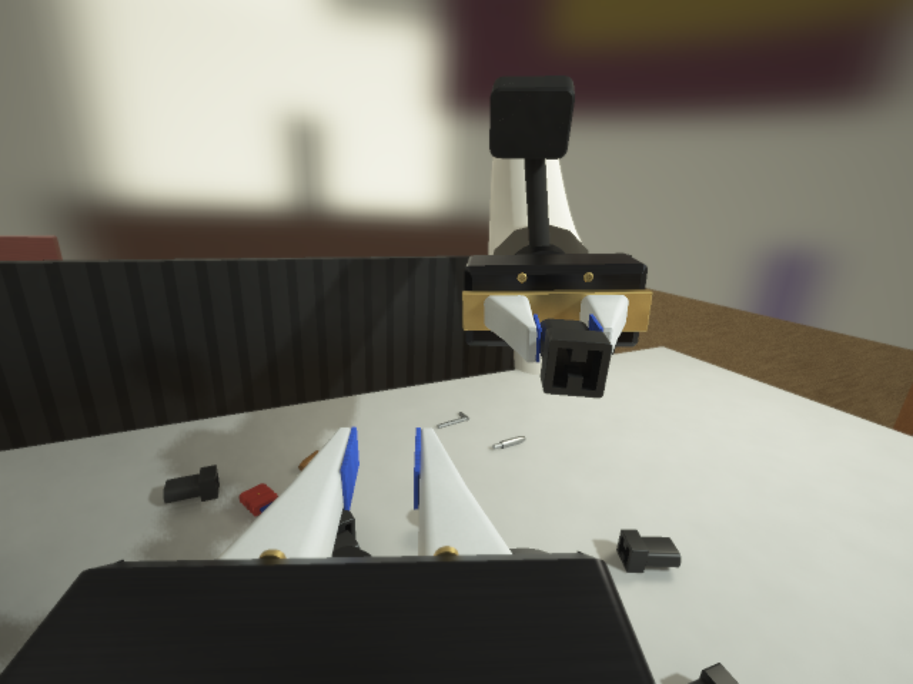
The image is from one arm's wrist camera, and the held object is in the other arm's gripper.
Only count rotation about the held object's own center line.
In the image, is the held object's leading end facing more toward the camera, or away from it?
Toward

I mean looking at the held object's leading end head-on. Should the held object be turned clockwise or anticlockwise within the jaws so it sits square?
Anticlockwise

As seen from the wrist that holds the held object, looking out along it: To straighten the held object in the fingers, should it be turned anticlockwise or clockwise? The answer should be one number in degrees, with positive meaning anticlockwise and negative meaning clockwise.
-4

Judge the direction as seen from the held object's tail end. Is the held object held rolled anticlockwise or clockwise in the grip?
Anticlockwise
